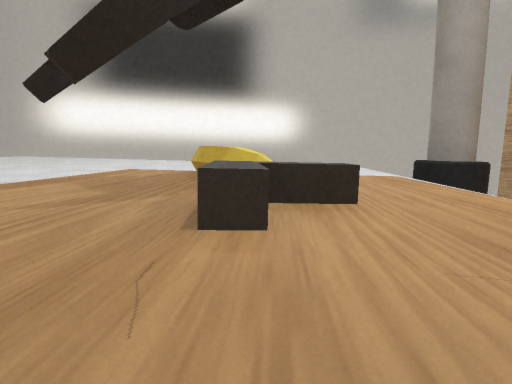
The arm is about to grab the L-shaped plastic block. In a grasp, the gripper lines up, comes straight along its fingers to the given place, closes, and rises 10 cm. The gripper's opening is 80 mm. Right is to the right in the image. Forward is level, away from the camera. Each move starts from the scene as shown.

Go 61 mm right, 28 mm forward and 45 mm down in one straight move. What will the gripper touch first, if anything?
The L-shaped plastic block

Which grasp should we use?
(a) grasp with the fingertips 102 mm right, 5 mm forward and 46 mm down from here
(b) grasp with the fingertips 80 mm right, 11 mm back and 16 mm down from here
(a)

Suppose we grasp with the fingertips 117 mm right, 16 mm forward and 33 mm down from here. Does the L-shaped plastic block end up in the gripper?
No

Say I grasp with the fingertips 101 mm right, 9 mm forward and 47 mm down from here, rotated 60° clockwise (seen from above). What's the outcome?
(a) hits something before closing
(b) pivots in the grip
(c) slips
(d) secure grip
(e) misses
a

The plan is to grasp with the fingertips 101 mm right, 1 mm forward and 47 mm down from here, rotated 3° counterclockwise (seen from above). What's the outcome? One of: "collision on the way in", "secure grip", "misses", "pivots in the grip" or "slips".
secure grip

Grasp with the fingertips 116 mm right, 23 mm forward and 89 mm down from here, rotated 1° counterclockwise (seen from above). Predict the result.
A finger hits the table on the way in.

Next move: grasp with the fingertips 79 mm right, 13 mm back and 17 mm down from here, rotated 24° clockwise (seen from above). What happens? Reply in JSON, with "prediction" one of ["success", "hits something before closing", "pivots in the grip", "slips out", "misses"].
{"prediction": "misses"}
